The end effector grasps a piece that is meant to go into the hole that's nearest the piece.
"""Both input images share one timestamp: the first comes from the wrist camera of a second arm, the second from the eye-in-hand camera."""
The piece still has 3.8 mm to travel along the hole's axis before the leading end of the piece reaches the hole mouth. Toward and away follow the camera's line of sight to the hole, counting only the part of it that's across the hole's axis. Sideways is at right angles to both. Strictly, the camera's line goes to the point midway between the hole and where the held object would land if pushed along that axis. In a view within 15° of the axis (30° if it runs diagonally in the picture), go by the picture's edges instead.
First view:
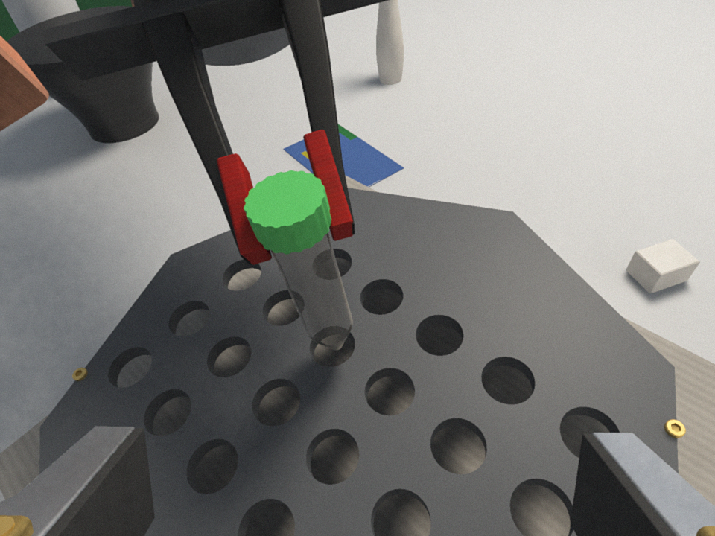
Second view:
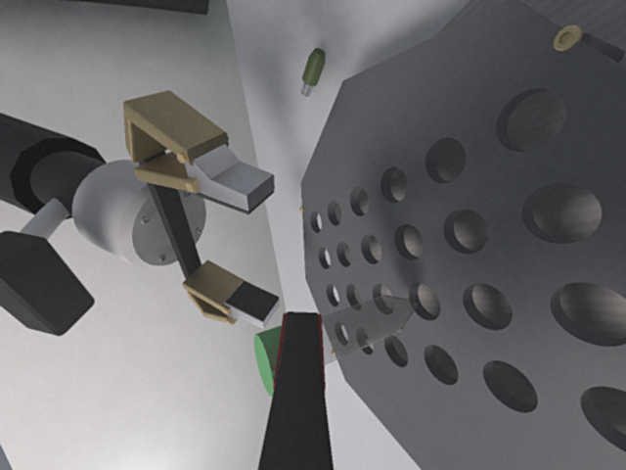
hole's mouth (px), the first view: [332, 345]
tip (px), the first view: [336, 345]
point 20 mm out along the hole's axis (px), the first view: [322, 319]
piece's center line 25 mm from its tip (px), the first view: [324, 310]
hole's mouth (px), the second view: [423, 301]
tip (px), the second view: [413, 304]
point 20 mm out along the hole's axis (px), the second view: [394, 313]
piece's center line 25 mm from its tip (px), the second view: [375, 319]
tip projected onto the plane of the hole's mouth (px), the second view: [418, 302]
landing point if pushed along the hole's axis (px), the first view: [338, 349]

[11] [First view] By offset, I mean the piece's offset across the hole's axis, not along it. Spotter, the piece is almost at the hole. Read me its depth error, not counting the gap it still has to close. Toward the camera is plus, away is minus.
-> +2.8 mm
